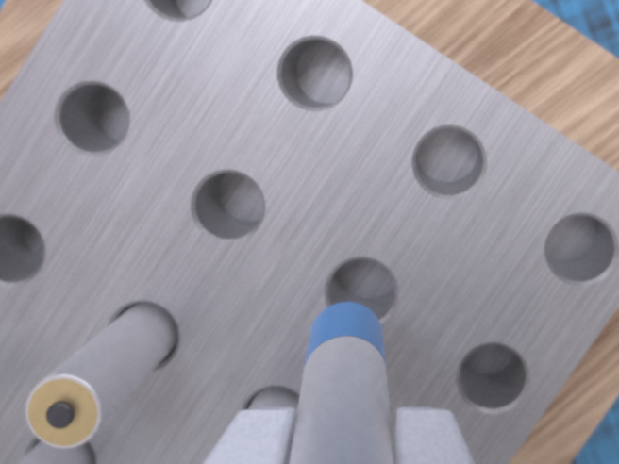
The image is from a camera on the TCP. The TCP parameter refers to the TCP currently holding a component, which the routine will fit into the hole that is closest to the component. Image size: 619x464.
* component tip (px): [346, 336]
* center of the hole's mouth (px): [361, 293]
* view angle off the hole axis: 21°
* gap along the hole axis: 25 mm
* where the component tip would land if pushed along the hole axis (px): [360, 289]
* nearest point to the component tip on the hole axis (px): [347, 340]

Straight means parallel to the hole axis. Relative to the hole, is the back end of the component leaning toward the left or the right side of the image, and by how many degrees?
Toward the right side, 7 degrees

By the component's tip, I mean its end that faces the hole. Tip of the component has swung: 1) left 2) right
1

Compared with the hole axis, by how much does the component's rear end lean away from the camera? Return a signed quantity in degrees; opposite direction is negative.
0

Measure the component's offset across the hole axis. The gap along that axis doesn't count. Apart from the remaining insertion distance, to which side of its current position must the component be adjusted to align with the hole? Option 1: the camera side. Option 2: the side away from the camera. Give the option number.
2
